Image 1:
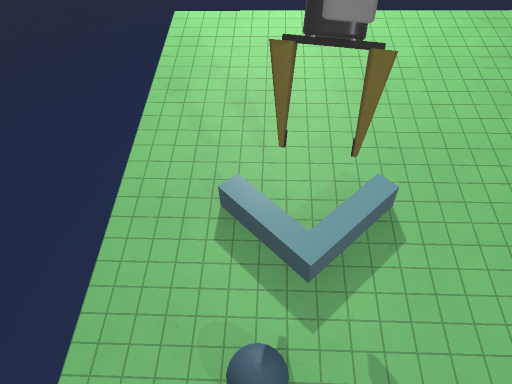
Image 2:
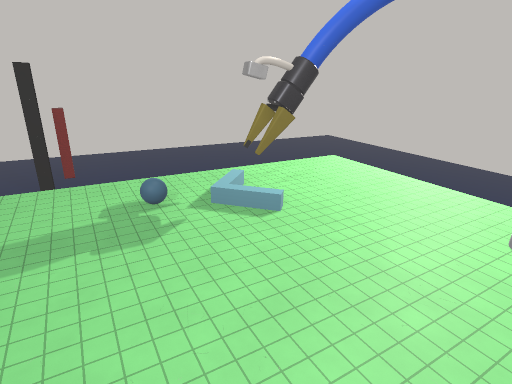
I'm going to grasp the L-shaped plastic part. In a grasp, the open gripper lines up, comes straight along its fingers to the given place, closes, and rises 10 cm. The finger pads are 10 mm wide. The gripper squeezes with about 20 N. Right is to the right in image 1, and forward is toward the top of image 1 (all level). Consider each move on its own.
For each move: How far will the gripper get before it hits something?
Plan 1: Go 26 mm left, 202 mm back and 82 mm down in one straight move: About 179 mm
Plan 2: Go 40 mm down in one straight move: All the way
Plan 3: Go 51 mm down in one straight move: All the way
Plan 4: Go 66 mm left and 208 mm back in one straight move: All the way
